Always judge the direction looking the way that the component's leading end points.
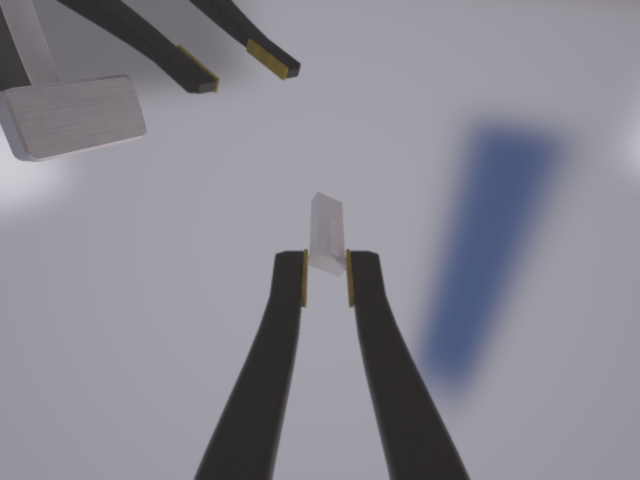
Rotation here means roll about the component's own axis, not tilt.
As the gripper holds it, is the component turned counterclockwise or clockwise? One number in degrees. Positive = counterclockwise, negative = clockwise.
-29

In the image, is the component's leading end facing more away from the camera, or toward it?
Away

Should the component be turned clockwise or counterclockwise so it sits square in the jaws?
Counterclockwise
